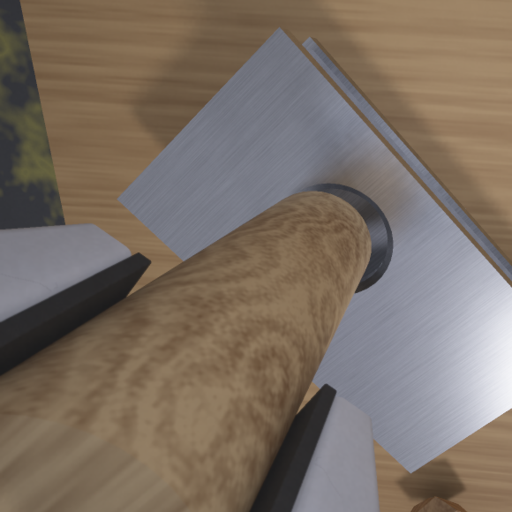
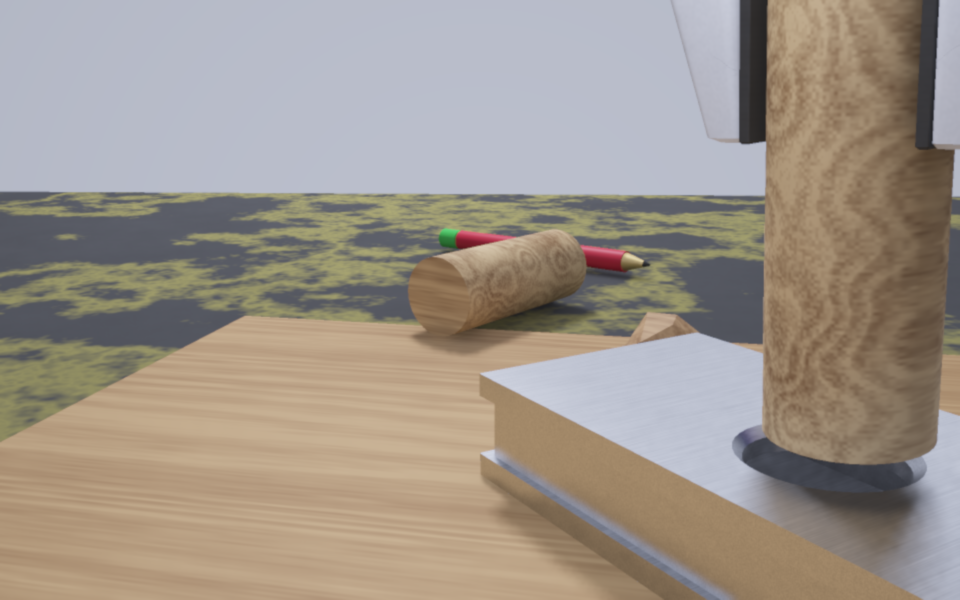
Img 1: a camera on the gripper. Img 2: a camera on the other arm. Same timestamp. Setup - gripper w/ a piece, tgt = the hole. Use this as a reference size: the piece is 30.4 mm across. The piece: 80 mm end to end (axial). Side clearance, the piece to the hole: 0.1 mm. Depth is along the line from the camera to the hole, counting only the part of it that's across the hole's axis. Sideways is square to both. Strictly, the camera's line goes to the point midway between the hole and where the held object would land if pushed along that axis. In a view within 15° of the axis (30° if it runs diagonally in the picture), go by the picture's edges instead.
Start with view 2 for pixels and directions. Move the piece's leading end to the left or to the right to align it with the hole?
Left

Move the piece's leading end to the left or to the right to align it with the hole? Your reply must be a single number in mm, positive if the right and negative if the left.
-3.3

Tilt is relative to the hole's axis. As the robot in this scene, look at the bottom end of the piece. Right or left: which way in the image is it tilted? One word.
right

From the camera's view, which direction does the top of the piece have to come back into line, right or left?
Right

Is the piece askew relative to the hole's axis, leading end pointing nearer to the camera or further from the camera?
Further

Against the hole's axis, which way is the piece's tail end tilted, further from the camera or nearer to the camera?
Nearer
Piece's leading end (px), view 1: [316, 244]
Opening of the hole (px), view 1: [333, 241]
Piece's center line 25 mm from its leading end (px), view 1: [281, 284]
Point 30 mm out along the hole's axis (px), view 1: [290, 290]
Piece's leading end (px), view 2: [846, 430]
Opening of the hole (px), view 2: [826, 453]
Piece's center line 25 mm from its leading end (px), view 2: [851, 301]
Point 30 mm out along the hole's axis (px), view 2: [838, 299]
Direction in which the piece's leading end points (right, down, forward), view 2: [0.06, 0.97, 0.24]
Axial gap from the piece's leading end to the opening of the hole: 5.1 mm
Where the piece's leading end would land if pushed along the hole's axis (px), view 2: [844, 456]
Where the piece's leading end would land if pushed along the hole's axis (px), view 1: [323, 237]
